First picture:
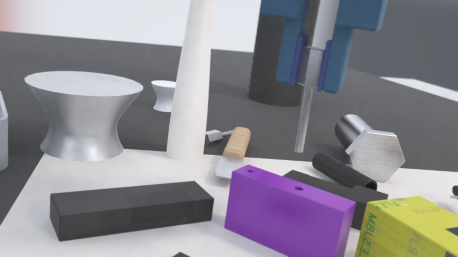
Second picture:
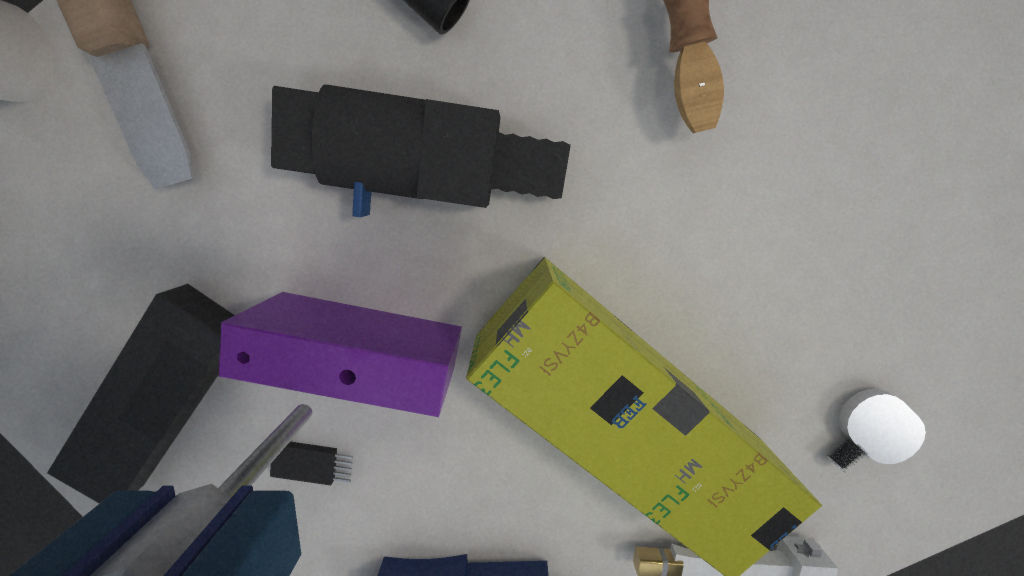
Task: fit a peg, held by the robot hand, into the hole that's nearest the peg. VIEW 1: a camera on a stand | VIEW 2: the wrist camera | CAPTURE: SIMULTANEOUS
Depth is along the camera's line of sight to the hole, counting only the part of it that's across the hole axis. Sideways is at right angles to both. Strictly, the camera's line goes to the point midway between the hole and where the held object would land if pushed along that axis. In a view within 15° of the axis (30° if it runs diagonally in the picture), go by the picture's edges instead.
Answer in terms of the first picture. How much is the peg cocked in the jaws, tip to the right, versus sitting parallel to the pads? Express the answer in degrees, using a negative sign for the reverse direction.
1
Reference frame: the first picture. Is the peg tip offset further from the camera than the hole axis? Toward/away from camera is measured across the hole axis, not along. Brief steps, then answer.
The first picture: tip at (298, 152), hole at (298, 188)
The second picture: tip at (305, 410), hole at (347, 377)
Let g be the gap along the axis, d the offset away from the first picture's camera, and s the offset to the right in the first picture
s ≈ -3.5 mm
In the first picture it looks 17.5 mm out along the axis: 0.93 g + 0.36 d = 17.5
In the second picture it looks -2.7 mm across the axis (right is positive): -0.78 d + 0.63 s = -2.7
Solving: g = 18.6 mm, d = 0.6 mm
Answer: yes
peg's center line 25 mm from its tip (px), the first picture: (306, 103)
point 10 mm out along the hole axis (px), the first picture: (302, 170)
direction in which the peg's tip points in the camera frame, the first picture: [-0.11, 0.95, 0.28]
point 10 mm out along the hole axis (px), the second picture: (333, 394)
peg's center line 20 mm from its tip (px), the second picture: (258, 461)
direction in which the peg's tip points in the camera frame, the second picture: [0.02, -0.24, 0.97]
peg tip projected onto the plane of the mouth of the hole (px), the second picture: (334, 377)
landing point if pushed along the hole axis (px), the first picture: (292, 186)
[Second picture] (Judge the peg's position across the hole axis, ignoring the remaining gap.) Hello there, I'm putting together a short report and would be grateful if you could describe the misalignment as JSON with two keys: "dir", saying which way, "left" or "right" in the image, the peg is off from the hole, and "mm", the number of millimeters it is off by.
{"dir": "left", "mm": 2.6}
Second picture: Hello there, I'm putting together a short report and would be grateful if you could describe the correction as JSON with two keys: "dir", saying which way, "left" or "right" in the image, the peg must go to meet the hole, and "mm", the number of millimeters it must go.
{"dir": "right", "mm": 2.6}
